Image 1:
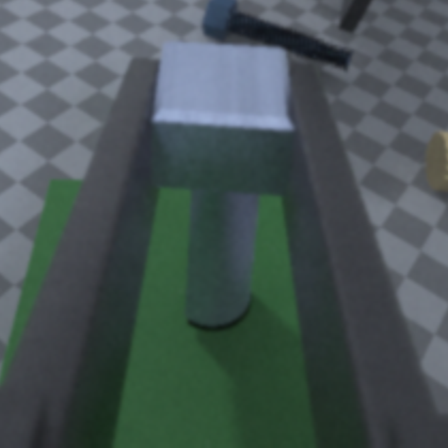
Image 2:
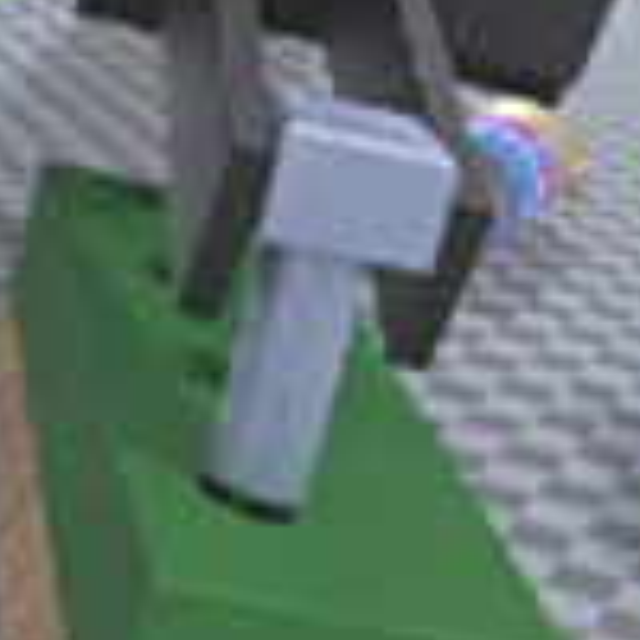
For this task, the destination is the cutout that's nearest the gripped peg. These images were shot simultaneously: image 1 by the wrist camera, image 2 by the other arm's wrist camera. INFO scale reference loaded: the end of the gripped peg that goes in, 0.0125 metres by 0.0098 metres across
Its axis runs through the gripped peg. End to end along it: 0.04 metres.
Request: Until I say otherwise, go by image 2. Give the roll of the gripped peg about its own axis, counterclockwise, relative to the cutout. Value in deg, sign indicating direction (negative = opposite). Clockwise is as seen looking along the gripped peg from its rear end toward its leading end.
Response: -2

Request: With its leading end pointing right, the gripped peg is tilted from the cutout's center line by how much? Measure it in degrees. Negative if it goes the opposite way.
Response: 2

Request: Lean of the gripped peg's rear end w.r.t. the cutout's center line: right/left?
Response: left

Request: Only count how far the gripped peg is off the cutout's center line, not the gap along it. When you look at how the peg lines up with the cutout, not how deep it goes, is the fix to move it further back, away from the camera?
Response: No

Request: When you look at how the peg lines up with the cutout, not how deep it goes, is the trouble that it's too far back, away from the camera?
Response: Yes

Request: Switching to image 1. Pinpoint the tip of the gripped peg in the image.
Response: (209, 290)

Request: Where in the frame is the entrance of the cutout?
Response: (211, 295)

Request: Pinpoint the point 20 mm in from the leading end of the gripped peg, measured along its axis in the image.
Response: (216, 191)

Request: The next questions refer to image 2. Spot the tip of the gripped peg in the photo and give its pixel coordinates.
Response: (262, 478)

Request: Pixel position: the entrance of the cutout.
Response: (255, 497)

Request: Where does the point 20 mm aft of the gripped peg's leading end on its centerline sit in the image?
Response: (310, 304)

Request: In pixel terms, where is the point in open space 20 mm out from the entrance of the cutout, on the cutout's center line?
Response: (310, 324)

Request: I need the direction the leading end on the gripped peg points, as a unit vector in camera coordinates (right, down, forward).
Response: [-0.21, 0.86, 0.47]

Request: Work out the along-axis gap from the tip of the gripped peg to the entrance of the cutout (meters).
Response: 0.002 m

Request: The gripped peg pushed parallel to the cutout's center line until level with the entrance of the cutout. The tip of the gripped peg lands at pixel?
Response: (257, 494)

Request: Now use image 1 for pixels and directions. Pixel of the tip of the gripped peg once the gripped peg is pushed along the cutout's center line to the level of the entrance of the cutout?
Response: (209, 299)

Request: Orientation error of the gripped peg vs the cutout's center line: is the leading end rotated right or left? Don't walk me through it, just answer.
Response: left
